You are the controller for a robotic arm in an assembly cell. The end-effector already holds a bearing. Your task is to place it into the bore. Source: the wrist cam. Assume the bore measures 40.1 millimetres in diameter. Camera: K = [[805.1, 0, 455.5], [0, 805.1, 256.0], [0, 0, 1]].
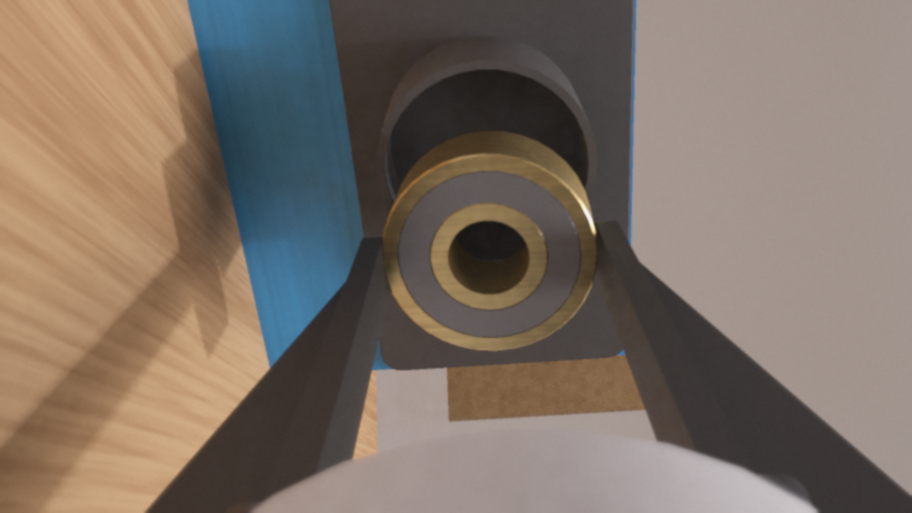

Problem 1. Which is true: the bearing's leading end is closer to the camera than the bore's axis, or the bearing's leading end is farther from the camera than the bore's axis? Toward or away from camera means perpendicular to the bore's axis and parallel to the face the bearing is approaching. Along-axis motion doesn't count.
Farther

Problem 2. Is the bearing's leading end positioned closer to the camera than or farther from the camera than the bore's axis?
Farther

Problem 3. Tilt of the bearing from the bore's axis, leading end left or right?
Right

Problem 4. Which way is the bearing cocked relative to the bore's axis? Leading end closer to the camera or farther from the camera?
Farther

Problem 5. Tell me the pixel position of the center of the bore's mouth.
x=486, y=170

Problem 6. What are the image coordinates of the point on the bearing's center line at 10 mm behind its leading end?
x=489, y=247

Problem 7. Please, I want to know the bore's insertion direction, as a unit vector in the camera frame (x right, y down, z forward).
[0.01, -0.46, 0.89]

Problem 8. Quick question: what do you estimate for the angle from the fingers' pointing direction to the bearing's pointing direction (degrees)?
4°

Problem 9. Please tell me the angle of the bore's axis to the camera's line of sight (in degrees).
21°

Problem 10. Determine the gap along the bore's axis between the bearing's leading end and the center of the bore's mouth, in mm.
2 mm

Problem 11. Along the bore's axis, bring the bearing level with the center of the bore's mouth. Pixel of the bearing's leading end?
x=490, y=222
